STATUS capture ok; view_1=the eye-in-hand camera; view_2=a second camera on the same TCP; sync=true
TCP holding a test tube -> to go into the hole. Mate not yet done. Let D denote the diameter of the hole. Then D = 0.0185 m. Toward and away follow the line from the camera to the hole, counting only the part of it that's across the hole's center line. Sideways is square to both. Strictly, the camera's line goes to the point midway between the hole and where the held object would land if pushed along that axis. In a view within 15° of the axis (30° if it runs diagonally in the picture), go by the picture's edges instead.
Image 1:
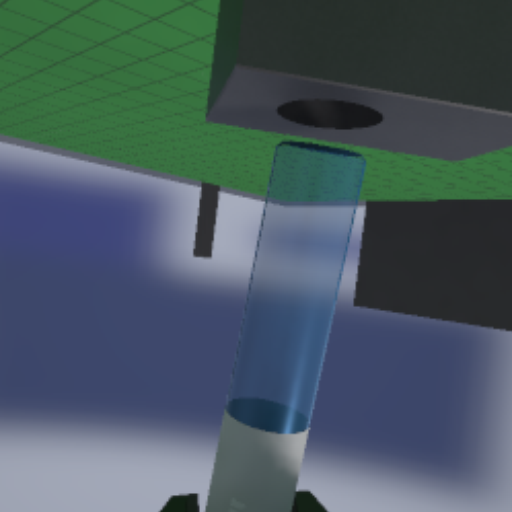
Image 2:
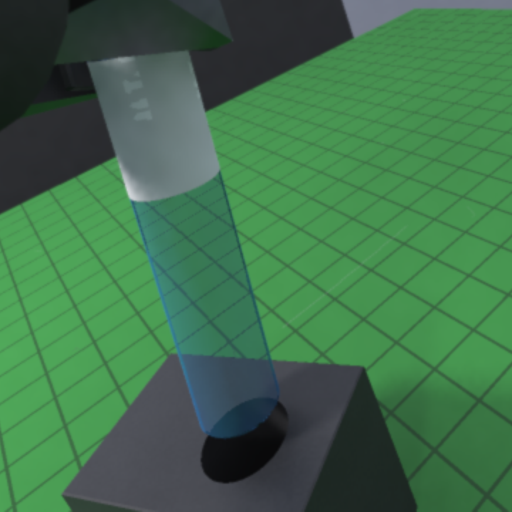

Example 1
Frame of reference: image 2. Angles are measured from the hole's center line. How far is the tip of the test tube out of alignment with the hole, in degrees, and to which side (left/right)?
8 degrees, left
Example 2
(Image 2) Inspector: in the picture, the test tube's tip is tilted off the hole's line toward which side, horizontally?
Left
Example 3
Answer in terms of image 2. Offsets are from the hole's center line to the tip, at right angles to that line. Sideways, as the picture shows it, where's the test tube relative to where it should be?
Too far right
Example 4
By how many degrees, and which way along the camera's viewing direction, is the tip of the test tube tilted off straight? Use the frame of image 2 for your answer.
3° toward the camera
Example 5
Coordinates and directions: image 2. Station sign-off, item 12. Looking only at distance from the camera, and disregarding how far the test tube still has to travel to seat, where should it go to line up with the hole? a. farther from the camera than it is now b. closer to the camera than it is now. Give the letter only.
b
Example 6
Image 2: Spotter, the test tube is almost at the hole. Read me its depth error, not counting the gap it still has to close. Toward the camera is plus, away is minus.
-1.4 mm
